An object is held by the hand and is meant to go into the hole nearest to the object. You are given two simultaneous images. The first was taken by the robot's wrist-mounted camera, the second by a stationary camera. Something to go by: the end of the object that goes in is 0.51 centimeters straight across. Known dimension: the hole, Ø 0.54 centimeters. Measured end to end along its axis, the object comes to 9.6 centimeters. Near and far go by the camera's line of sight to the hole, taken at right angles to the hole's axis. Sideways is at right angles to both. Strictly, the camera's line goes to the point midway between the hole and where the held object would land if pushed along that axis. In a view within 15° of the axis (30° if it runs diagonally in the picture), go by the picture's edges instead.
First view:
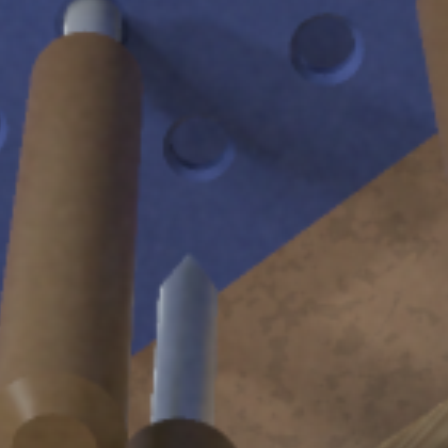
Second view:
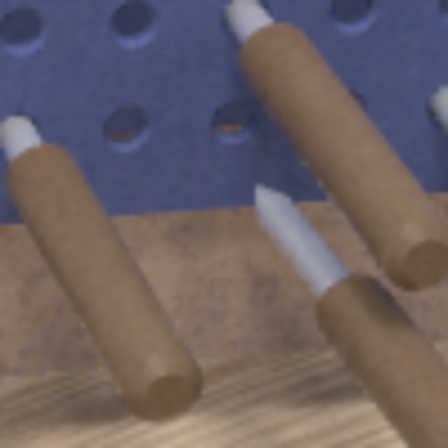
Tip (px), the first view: (190, 258)
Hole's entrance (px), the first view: (199, 147)
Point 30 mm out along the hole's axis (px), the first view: (198, 305)
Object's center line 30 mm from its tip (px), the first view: (182, 426)
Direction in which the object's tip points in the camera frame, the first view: [0.00, -0.62, 0.78]
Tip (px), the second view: (256, 187)
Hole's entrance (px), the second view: (236, 121)
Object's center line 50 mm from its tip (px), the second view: (388, 356)
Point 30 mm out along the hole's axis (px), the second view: (306, 221)
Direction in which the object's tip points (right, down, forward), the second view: [-0.22, -0.44, 0.87]
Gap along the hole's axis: 16.8 mm
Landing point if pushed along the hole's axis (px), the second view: (219, 132)
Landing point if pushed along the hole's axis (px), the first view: (190, 173)

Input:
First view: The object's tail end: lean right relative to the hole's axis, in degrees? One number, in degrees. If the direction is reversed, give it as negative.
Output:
-1

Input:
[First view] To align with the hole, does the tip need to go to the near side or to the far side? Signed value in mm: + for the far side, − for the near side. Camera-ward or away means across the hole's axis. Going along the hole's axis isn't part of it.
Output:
-2.6

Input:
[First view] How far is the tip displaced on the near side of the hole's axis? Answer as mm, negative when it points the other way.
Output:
-2.6

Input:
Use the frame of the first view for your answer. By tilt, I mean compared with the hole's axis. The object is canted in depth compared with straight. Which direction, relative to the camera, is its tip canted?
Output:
Away from the camera

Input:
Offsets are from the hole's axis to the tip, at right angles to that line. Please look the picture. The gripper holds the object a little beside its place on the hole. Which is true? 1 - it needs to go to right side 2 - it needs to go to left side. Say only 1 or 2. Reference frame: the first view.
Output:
1

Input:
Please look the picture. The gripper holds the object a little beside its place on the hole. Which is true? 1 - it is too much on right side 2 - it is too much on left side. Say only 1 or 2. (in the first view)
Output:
2

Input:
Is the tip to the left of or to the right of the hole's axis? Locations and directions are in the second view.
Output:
Left
